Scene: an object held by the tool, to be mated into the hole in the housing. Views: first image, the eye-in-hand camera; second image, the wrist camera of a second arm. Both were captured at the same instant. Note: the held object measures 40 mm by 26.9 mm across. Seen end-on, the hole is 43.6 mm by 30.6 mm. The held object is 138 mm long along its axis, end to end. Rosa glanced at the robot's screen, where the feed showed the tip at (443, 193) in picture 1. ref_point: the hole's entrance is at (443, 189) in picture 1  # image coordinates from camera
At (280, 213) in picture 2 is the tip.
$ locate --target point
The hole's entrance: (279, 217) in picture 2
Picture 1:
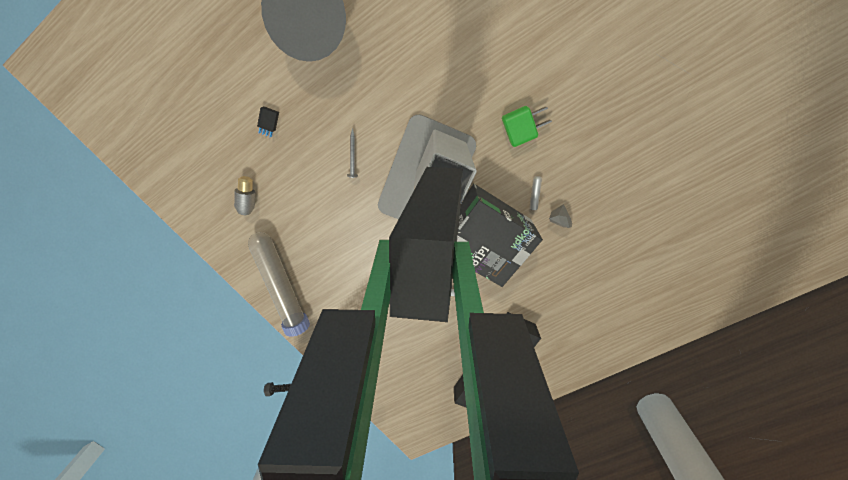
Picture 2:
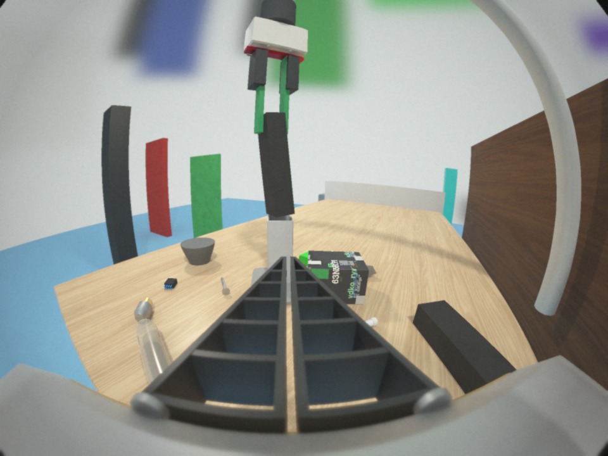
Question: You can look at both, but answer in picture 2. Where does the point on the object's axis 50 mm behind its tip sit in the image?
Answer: (276, 178)

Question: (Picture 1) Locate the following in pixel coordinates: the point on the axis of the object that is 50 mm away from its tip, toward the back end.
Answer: (437, 215)

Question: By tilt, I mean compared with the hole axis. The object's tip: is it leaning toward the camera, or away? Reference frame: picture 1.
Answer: away

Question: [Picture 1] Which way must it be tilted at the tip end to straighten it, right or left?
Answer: left

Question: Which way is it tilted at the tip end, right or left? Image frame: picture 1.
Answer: right

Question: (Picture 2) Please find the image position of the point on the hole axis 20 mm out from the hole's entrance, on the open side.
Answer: (279, 203)

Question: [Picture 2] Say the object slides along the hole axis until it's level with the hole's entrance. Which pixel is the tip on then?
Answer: (280, 217)

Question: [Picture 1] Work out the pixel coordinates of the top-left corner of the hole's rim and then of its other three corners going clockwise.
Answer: (436, 155), (473, 171), (450, 220), (414, 206)

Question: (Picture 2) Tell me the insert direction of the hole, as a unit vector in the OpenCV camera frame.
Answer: [-0.03, 0.97, 0.25]

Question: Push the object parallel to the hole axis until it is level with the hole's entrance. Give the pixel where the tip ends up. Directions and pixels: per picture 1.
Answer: (443, 191)

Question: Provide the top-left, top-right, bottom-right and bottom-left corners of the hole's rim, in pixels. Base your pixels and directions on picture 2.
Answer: (268, 214), (289, 214), (291, 220), (268, 220)

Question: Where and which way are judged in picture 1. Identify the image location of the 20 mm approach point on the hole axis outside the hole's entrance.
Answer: (444, 198)

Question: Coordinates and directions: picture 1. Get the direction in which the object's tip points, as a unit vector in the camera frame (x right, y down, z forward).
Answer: [0.12, -0.39, 0.91]

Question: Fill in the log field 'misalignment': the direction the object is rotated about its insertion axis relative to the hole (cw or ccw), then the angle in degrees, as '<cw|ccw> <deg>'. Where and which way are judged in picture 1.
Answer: ccw 20.8

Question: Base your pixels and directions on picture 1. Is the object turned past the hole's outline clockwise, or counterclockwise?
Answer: counterclockwise
